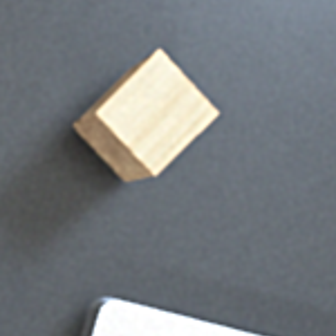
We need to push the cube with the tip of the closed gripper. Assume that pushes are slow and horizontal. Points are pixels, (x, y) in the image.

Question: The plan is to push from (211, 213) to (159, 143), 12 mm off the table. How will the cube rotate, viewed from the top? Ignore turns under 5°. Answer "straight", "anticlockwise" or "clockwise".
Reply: straight

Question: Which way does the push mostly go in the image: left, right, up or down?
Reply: up
